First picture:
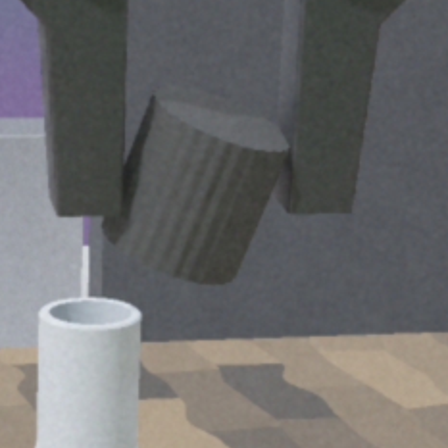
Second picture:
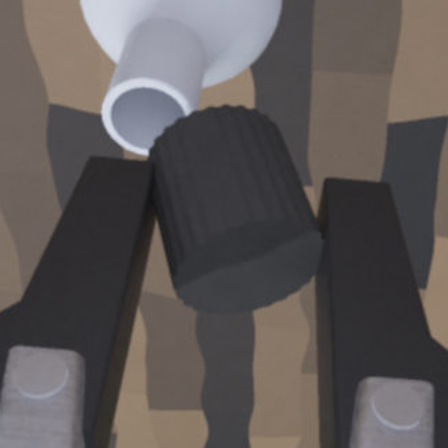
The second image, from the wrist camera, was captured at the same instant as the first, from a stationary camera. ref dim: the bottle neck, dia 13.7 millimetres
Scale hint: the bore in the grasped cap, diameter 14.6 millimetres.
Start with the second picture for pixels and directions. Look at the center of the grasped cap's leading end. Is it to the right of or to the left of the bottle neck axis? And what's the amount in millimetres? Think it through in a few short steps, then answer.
Leading end at (214, 157), bottle neck at (148, 119)
Gap along the axis ≈ 8.3 mm
Pushed straight on, it lands at (219, 122)
Its miss has a component of 70.4 px to the right
Scale that way ≈ 6.89 px/mm
Offset = 70.4 / 6.89 = 10.2 mm
So: 10.2 mm right

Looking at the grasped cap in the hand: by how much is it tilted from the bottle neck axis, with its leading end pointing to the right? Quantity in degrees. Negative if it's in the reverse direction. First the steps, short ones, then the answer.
Leading end at (214, 157)
10 mm back along its center line: (232, 212)
If it were straight, that would be at (208, 206)
The difference has a component of 25.5 px to the right
At about 7.8 px/mm, that's 25.5 / 7.8 = 3.3 mm
Its back end leans asin(3.3 / 10) = 19° that way, so its leading end points to the left
So: -19

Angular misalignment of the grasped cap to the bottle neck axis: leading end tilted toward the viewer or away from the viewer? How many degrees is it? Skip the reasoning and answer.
5° toward
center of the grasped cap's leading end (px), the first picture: (168, 250)
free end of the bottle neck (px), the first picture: (90, 312)
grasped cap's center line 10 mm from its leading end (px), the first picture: (196, 182)
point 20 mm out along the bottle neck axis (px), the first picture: (93, 165)
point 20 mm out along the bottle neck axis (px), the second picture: (124, 211)
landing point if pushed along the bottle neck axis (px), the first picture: (166, 309)

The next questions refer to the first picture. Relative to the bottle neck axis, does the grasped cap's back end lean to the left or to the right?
right

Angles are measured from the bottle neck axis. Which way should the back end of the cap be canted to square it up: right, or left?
It should be canted left.
